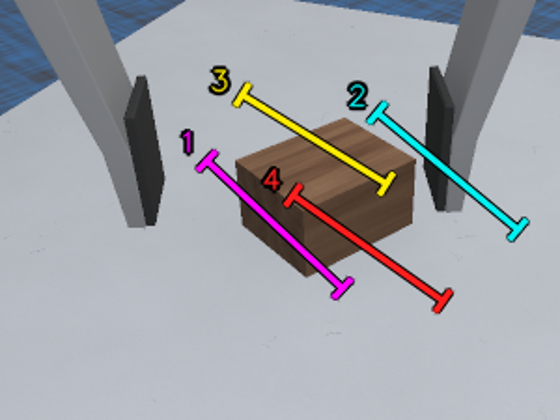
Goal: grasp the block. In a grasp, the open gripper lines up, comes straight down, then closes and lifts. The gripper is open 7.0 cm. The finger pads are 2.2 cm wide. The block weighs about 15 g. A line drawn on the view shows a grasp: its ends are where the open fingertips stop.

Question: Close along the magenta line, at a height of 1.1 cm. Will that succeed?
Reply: Yes
